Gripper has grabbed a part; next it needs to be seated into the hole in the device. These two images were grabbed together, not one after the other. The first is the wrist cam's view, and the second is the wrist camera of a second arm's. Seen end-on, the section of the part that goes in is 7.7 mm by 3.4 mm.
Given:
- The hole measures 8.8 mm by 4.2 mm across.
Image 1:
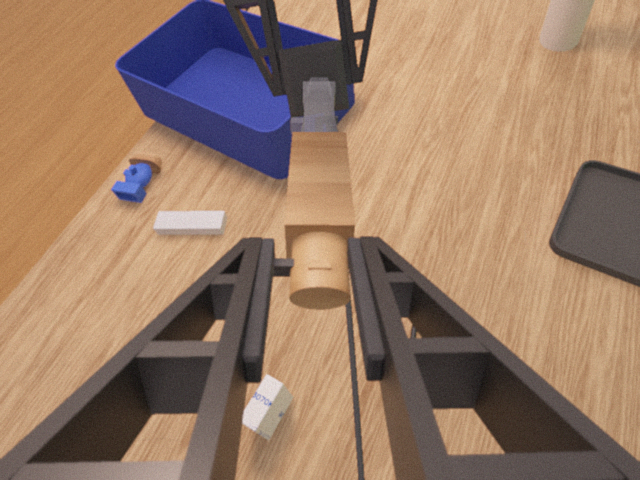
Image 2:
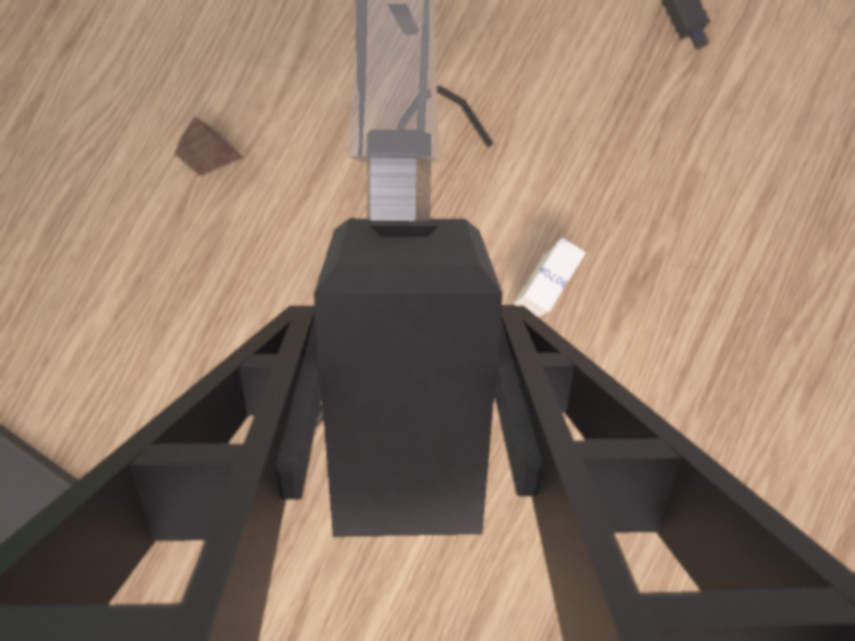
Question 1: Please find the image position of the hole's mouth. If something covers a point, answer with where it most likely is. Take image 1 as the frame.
(317, 90)

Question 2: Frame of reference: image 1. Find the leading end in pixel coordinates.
(319, 82)

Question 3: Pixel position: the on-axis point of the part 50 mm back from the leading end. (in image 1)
(319, 173)

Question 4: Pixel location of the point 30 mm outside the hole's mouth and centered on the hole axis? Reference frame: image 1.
(312, 103)

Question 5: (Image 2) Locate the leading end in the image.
(395, 220)

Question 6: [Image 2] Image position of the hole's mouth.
(404, 231)

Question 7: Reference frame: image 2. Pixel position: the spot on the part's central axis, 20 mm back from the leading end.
(396, 35)

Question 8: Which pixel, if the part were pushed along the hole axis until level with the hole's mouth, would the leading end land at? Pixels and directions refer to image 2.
(395, 237)

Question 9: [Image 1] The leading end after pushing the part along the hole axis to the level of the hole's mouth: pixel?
(319, 82)

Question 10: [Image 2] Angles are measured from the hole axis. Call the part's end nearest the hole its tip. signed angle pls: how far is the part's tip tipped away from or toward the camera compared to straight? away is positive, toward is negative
-17°

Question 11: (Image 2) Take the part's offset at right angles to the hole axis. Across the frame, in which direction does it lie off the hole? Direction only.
left

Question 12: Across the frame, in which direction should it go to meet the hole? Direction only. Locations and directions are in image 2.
right

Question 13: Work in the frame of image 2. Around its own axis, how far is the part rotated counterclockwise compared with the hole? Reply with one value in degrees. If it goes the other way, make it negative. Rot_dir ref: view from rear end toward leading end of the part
-10

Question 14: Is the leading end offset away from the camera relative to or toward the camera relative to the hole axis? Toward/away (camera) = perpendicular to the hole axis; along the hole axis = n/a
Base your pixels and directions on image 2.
toward

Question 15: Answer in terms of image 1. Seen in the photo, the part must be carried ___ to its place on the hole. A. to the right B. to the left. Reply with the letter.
B
